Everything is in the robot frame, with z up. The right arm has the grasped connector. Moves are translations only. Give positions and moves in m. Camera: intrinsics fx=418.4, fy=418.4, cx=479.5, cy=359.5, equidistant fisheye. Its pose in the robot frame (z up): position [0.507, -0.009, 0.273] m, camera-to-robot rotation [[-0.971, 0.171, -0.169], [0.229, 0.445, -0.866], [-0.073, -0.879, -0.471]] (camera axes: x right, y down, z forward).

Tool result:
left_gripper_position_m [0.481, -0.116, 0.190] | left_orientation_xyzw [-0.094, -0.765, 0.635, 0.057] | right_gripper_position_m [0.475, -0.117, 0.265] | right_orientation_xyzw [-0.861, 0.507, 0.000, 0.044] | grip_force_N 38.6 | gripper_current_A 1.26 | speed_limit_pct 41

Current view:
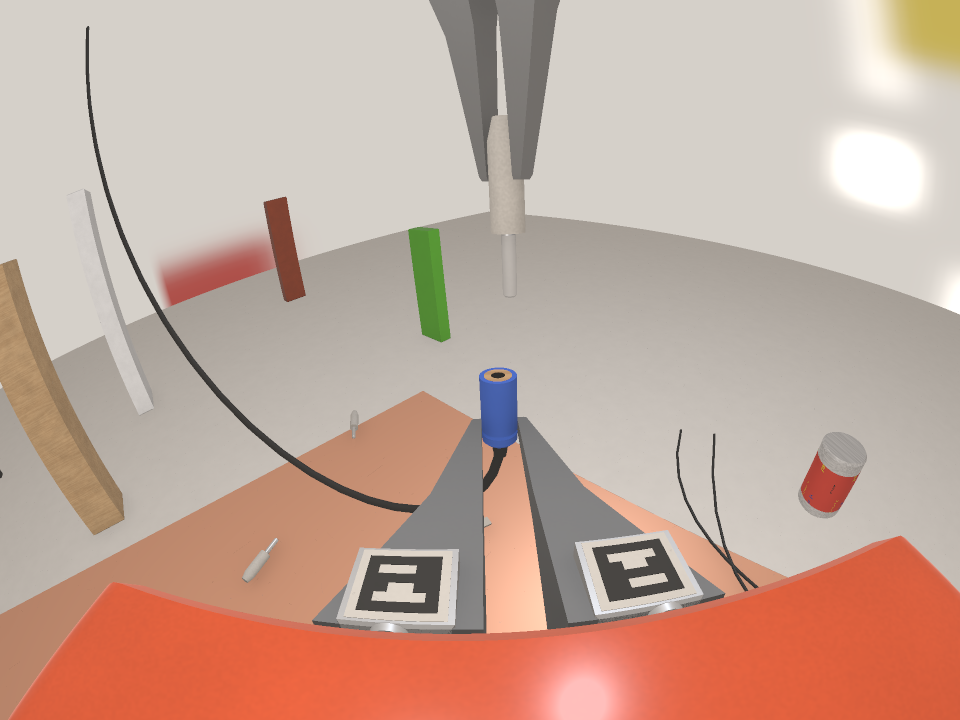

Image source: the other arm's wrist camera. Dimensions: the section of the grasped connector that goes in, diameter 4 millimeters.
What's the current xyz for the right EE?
[0.475, -0.117, 0.265]
